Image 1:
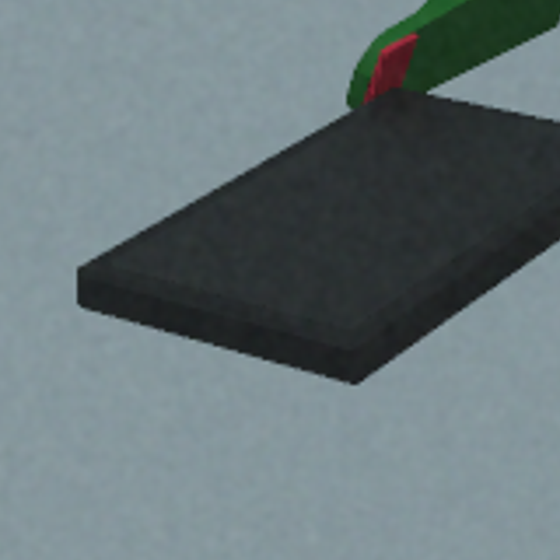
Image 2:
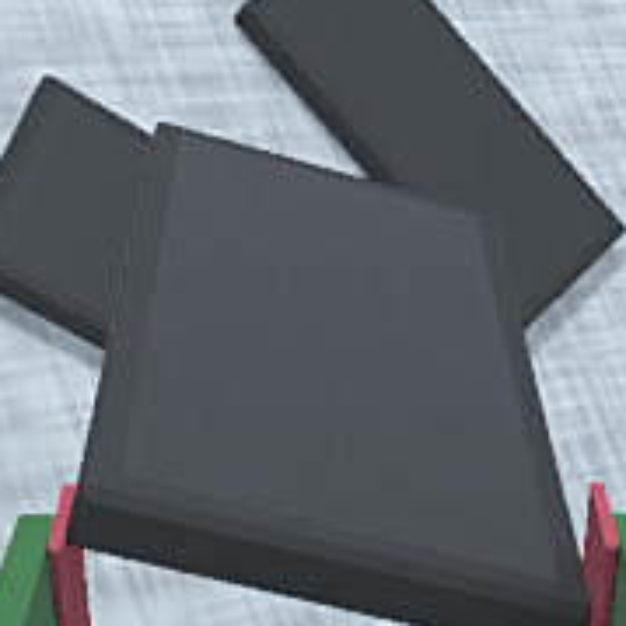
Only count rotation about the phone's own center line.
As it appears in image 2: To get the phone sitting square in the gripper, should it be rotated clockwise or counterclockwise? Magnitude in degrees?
counterclockwise, 17 degrees
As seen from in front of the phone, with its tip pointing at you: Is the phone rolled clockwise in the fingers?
no
